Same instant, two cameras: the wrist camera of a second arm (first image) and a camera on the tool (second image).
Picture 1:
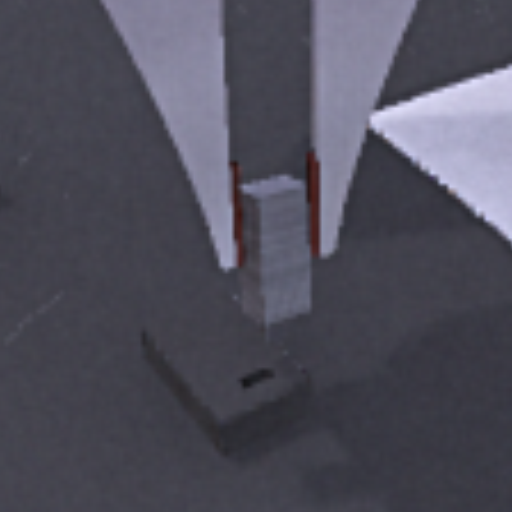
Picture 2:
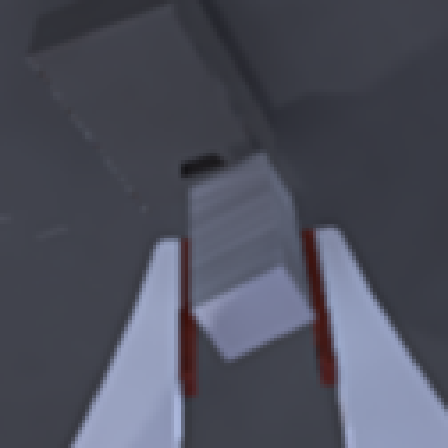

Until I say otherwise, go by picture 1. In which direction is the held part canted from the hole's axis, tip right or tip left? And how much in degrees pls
Left, 1 degree

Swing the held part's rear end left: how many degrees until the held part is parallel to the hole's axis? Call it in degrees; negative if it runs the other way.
1

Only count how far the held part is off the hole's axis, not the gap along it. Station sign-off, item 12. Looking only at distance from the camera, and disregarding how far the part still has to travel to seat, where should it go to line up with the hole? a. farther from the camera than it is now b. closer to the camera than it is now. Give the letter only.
b

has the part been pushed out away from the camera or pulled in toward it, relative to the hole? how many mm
pushed out away from the camera, 5.6 mm

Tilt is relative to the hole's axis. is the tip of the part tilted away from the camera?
no

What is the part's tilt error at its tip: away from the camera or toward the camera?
The tip is off by 18° toward the camera.

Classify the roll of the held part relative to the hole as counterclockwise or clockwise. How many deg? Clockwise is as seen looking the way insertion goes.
Counterclockwise, 4 degrees

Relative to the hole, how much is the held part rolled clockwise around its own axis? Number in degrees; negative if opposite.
-4
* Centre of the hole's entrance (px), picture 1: (256, 377)
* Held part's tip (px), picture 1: (278, 337)
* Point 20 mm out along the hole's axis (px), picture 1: (250, 312)
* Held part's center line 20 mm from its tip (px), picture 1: (274, 255)
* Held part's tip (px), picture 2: (238, 172)
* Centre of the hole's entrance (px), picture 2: (200, 165)
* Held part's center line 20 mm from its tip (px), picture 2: (246, 241)
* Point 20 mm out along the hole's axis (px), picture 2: (198, 260)
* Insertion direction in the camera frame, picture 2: [-0.03, -0.64, 0.76]
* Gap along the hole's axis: 6.8 mm
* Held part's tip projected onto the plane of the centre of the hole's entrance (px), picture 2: (237, 142)
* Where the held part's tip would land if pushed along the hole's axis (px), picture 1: (280, 358)
